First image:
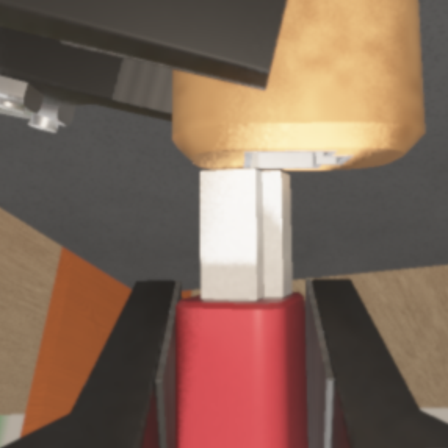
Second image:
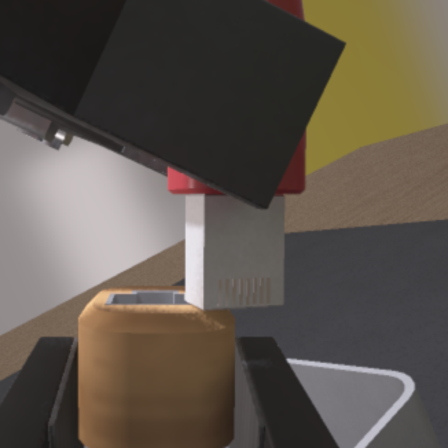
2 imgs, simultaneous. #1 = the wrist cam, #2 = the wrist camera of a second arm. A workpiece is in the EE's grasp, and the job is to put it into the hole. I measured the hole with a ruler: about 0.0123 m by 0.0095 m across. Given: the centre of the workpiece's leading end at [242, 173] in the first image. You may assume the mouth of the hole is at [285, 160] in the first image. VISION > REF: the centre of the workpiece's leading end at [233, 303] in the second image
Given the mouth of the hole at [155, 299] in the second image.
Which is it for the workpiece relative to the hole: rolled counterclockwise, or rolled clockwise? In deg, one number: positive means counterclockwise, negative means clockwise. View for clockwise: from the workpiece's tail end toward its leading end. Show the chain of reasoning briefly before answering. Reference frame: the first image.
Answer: Across its leading end, its midline runs from [208, 174] to [276, 172]
Matched to the hole, that would run from [206, 173] to [277, 173]
So it's rolled about 17° counterclockwise
Answer: 17
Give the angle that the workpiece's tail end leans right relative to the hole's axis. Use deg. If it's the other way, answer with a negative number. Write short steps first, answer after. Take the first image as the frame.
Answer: Leading end at [242, 173]
30 mm back along its center line: [244, 425]
If it were straight, that would be at [244, 425]
The difference has a component of 0.1 px right
At about 8.48 px/mm, that's 0.1 / 8.48 = 0.0 mm
Its tail end leans asin(0.0 / 30) = 0° that way
Answer: 0
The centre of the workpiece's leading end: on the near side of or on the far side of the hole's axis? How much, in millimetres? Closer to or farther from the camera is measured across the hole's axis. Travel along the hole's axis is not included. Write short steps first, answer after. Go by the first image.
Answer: The first image: leading end at [242, 173], hole at [285, 160]
The second image: leading end at [233, 303], hole at [155, 299]
Let g be the gap along the axis, d the offset away from the first image's camera, and s the offset to the right in the first image
s ≈ -5.0 mm
In the first image it looks 1.5 mm out along the axis: 0.99 g + 0.13 d + 0.01 s = 1.5
In the second image it looks 10.7 mm across the axis (right is positive): 1.0 d - 0.04 s = 10.7
Solving: g = 0.2 mm, d = 10.5 mm
Answer: 10.5 mm to the far side
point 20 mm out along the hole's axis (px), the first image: [289, 353]
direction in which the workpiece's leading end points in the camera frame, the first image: [-0.01, -0.99, 0.13]
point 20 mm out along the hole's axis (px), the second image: [155, 161]
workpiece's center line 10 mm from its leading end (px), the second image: [234, 231]
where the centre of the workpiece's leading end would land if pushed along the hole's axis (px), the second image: [233, 305]
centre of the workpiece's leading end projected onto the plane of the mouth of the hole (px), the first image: [242, 172]
